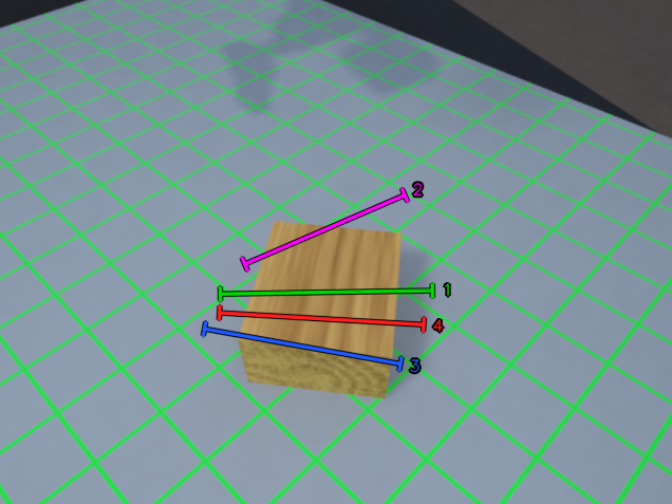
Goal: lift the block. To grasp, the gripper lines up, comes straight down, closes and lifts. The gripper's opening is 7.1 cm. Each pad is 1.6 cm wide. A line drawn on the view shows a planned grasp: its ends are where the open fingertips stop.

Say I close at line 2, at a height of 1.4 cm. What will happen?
It slips out as the fingers close.
